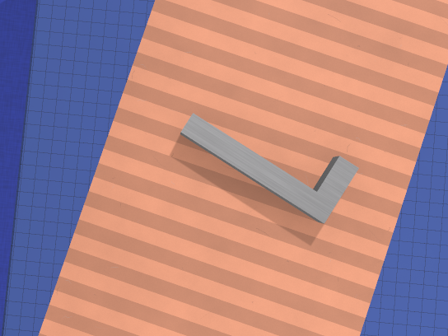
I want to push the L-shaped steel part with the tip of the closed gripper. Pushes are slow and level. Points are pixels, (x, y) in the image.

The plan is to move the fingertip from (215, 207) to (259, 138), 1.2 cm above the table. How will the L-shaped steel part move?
It slides, and turns clockwise by about 30° (seen from above).
